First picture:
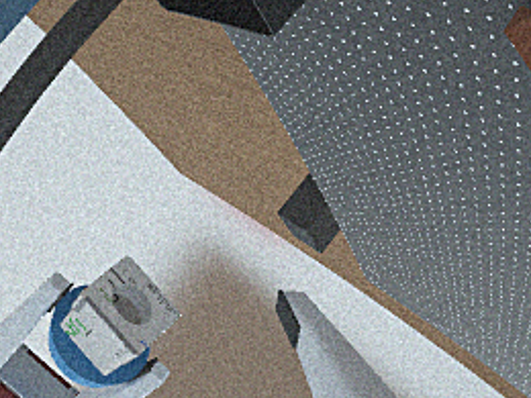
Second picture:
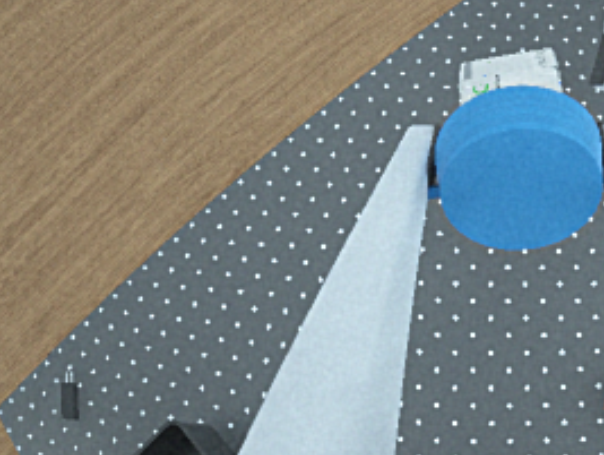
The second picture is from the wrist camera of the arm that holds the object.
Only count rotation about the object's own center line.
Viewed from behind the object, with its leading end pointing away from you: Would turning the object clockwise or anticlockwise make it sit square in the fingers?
clockwise
